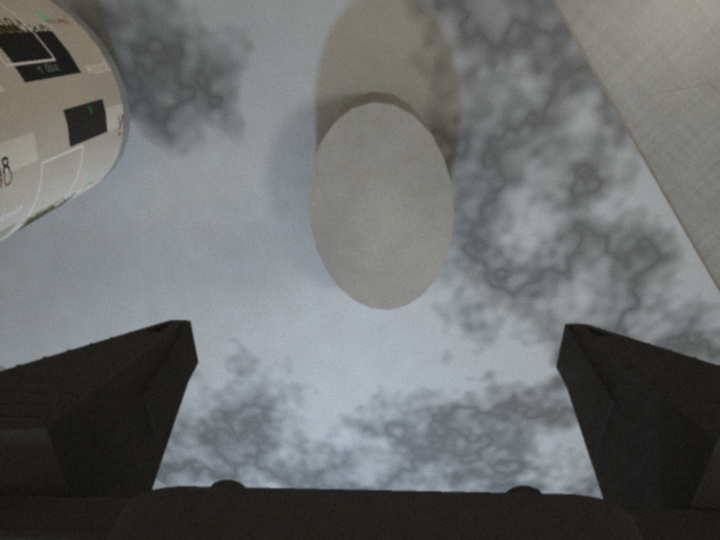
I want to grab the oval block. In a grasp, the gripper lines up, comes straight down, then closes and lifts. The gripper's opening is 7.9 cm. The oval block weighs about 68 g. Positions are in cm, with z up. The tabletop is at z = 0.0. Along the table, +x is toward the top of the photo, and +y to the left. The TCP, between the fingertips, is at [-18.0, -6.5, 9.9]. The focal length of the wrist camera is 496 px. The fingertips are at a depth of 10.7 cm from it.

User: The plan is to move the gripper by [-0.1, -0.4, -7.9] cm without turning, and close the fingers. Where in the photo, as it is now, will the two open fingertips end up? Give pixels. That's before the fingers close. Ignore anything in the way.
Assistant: [276, 219] and [496, 219]

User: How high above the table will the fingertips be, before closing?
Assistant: 2.0 cm

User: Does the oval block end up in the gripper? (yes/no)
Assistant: yes

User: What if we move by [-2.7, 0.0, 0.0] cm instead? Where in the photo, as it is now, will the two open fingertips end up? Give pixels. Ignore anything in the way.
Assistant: [211, 434] and [539, 439]

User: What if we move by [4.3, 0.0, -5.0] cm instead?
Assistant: [232, 103] and [526, 102]
